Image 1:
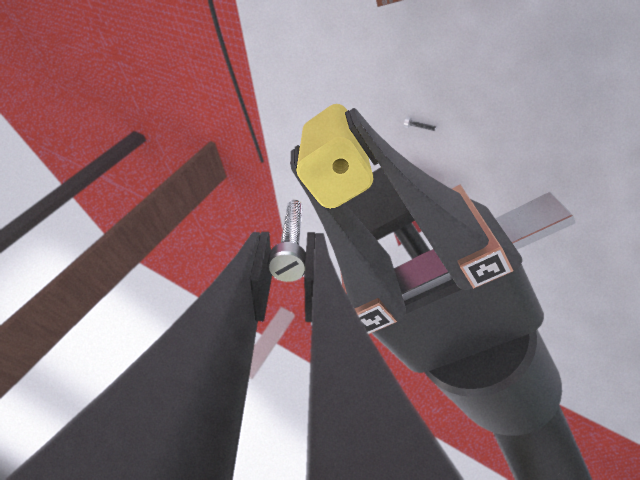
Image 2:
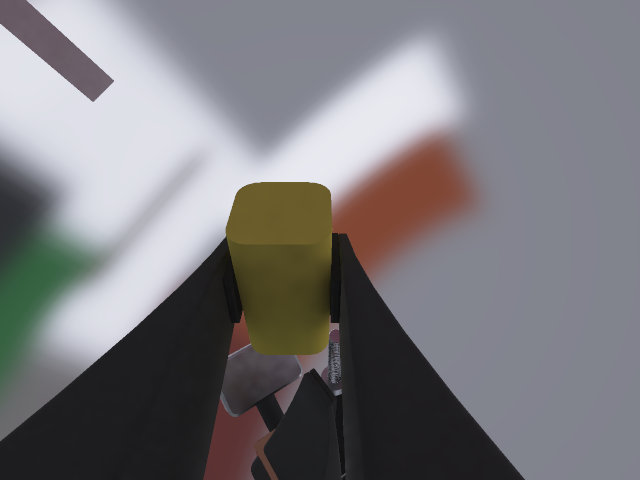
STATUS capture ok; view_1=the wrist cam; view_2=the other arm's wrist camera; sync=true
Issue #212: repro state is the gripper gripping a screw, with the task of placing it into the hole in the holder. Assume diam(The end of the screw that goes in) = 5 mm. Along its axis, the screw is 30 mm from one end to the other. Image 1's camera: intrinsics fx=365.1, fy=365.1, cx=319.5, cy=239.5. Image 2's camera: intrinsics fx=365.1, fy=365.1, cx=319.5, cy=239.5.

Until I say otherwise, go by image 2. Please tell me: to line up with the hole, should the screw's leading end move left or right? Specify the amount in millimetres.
16.4 mm left
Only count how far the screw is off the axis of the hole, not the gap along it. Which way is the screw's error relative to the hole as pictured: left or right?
Right
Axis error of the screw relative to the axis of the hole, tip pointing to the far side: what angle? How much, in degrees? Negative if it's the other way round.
0.0
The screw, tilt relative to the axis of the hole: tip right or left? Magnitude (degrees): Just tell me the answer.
0.0°
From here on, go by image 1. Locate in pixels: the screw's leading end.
[294, 206]
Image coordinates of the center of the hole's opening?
[340, 166]
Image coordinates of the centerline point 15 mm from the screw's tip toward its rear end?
[291, 233]
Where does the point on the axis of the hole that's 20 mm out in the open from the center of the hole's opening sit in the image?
[343, 196]
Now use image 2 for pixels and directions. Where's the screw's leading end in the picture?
[336, 335]
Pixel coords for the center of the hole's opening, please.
[279, 317]
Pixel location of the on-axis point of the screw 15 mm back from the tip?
[335, 361]
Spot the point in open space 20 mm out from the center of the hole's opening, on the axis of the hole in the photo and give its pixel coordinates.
[284, 355]
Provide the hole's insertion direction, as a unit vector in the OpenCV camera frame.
[0.00, -0.75, -0.67]
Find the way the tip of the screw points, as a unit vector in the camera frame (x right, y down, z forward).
[0.00, -0.75, -0.67]
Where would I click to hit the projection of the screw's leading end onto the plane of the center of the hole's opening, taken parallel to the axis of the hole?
[337, 313]
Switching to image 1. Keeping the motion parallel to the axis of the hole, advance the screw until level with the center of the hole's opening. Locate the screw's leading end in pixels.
[297, 189]
